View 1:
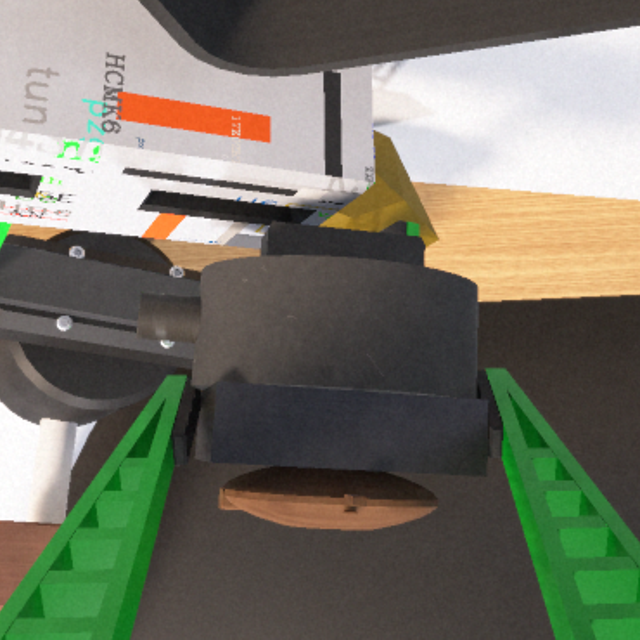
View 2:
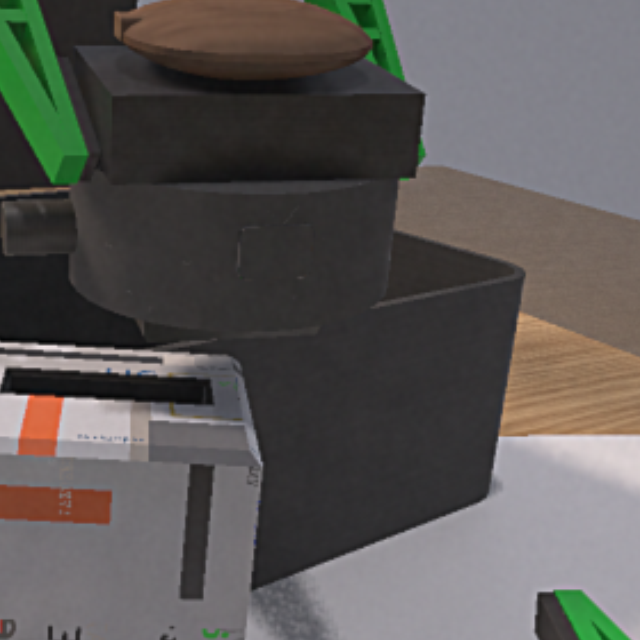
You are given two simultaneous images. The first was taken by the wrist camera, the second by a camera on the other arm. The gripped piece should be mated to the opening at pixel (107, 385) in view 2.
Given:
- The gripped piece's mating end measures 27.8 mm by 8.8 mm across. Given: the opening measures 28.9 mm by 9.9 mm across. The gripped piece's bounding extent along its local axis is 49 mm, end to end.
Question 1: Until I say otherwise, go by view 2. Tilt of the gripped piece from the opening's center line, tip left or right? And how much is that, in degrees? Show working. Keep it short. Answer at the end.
Tip at (226, 328)
30 mm back along its center line: (237, 137)
If it were straight, that would be at (243, 134)
The difference has a component of 6.4 px left
At about 6.83 px/mm, that's 6.4 / 6.83 = 0.9 mm
Its tail end leans asin(0.9 / 30) = 2° that way, so its tip points right
Final answer: 2° right
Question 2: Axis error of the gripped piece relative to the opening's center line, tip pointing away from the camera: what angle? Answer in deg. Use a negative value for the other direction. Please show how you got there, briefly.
If it were straight, the gripped piece would be seen about 73° from end-on
It's seen about 67° from end-on
Its tail end leans 73 - 67 = 6° closer to the camera, so its tip points farther from the camera
Final answer: 6
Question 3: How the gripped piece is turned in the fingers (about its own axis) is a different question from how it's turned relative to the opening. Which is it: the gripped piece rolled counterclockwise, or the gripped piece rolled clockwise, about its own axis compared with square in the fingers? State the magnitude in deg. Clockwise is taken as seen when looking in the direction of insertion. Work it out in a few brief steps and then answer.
Across its tip, its midline runs from (142, 332) to (307, 324)
Square in the fingers, that would run from (148, 339) to (299, 317)
So it's rolled about 12° clockwise
Final answer: 12° clockwise
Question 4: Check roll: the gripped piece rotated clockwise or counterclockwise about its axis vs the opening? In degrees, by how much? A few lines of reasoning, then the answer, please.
Across its tip, its midline runs from (142, 332) to (307, 324)
Matched to the opening, that would run from (140, 325) to (310, 330)
So it's rolled about 11° counterclockwise
Final answer: 11° counterclockwise
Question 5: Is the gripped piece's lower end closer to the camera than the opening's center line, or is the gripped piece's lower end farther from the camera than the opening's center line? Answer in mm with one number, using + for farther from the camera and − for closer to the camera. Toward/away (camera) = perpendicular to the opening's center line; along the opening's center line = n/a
13.0
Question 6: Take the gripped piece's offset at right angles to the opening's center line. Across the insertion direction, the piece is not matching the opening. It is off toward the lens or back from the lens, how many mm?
Back from the lens, 13.0 mm.
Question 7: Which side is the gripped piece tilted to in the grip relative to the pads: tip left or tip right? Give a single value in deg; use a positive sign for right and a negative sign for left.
4
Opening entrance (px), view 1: (227, 210)
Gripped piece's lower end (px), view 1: (343, 234)
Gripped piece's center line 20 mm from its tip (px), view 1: (336, 347)
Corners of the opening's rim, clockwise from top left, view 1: (155, 191), (310, 211), (291, 226), (143, 209)
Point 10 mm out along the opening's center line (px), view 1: (226, 262)
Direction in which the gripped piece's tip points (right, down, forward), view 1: [0.05, -0.97, 0.24]
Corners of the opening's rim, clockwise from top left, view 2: (12, 369), (204, 380), (207, 403), (5, 391)
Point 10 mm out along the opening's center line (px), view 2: (111, 320)
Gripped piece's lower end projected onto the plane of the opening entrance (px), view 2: (222, 365)
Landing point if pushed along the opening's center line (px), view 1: (342, 201)
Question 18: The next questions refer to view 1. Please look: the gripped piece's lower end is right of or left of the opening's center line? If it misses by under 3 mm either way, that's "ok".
Right
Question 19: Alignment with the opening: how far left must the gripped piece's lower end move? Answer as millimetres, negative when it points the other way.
20.8
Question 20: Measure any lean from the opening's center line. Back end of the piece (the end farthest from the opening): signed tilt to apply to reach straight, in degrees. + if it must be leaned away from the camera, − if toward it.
-4°
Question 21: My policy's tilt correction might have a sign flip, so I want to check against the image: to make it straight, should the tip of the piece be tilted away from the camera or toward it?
The tip should be tilted away from the camera.
